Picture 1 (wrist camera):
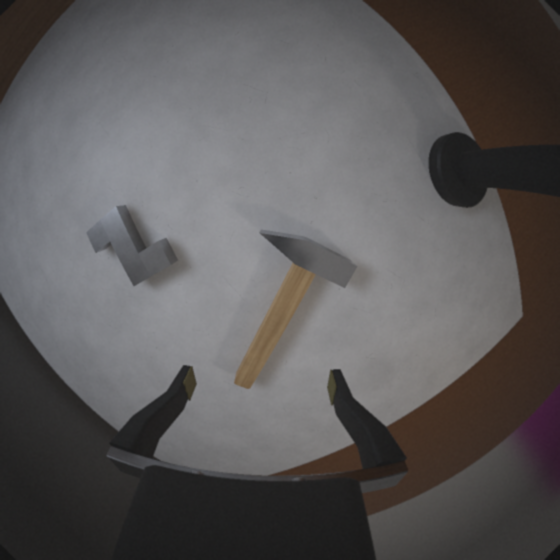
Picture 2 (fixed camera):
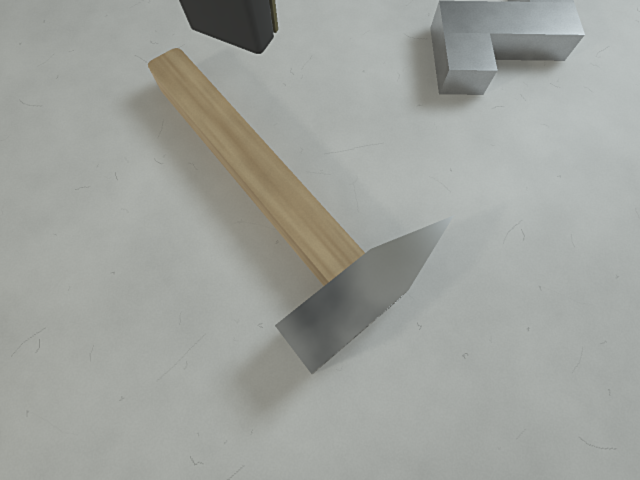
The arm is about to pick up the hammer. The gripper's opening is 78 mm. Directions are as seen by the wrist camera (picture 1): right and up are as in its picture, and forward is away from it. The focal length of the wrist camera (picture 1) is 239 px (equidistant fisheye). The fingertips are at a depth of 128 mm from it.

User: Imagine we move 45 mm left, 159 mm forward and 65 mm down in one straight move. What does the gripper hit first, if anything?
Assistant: Nothing

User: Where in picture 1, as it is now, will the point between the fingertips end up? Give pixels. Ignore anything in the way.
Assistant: (236, 374)

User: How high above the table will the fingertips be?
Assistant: 11 mm

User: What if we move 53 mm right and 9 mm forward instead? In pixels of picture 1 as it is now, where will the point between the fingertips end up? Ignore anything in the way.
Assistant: (347, 371)

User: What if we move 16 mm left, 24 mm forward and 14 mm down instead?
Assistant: (240, 382)
